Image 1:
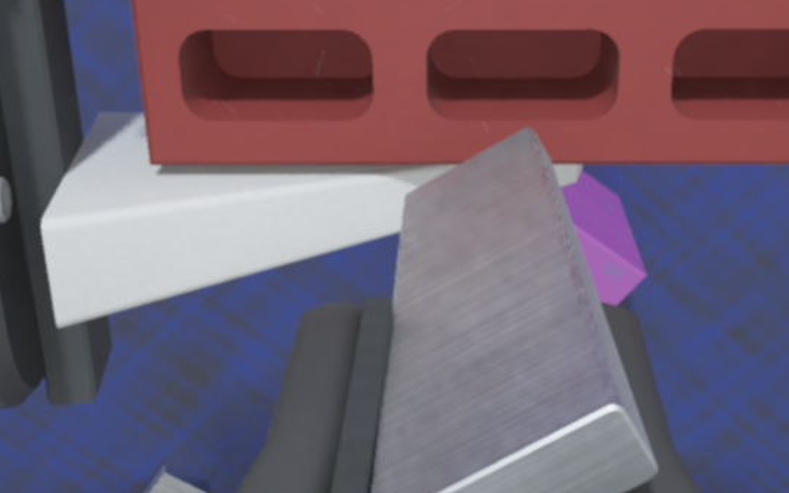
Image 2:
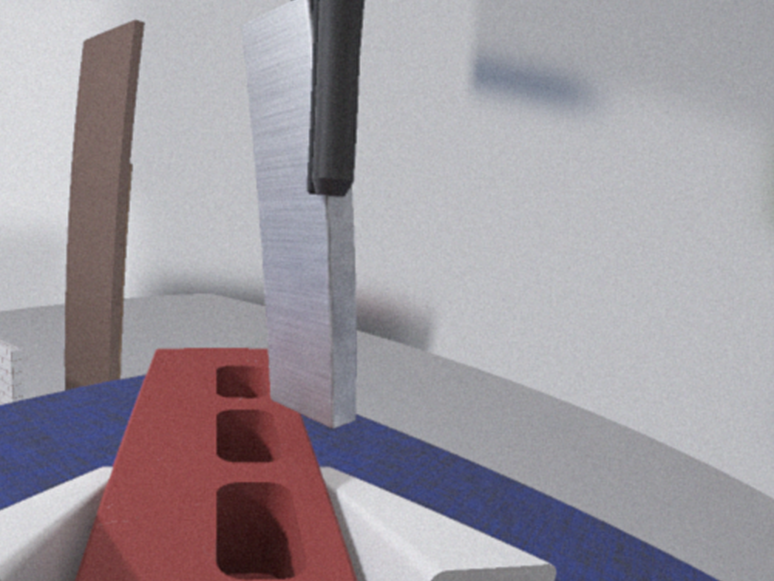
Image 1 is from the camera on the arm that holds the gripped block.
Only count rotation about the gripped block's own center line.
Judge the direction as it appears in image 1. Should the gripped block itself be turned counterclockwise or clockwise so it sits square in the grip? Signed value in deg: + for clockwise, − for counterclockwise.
+30

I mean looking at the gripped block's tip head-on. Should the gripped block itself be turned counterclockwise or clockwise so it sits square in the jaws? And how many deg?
counterclockwise, 30°

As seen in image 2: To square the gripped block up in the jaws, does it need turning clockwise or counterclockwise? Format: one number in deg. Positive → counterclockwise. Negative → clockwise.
-30

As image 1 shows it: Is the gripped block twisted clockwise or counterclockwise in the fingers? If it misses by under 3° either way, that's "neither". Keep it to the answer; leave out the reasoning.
counterclockwise
